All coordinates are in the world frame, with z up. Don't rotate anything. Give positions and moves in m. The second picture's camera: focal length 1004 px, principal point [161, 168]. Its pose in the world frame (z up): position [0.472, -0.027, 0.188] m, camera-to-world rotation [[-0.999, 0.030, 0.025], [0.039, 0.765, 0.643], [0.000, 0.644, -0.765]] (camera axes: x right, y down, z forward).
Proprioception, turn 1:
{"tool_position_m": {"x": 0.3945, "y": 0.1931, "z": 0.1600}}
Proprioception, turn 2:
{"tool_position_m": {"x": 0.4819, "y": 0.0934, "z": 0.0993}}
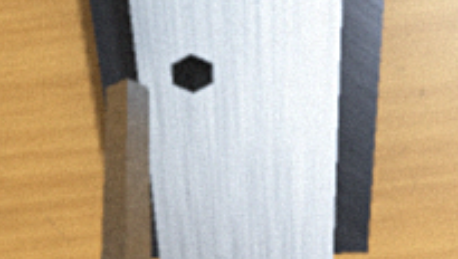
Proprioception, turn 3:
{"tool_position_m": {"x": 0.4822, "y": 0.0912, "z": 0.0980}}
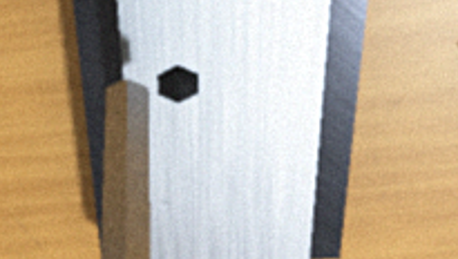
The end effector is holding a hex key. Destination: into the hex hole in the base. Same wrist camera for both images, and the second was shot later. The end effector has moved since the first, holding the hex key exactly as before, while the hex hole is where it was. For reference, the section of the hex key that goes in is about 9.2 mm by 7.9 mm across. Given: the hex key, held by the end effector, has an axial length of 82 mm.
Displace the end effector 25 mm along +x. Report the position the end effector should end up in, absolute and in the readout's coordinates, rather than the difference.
{"x": 0.5072, "y": 0.0912, "z": 0.0980}
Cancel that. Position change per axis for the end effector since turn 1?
{"x": 0.0877, "y": -0.1019, "z": -0.0620}
